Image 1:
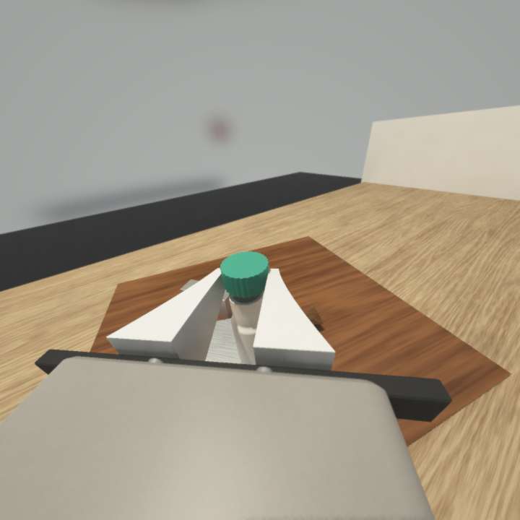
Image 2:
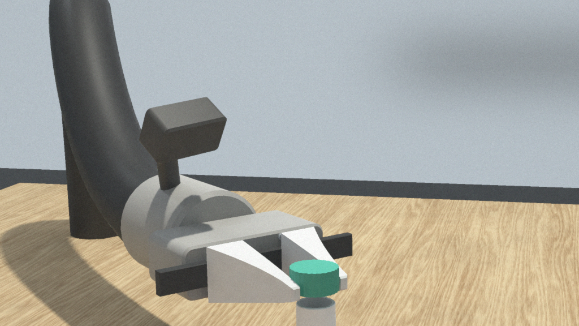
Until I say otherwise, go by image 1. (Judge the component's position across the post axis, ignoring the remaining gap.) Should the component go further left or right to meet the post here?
left
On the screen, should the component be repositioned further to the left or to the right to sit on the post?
It should be repositioned further to the left.
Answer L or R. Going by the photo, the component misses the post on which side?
R
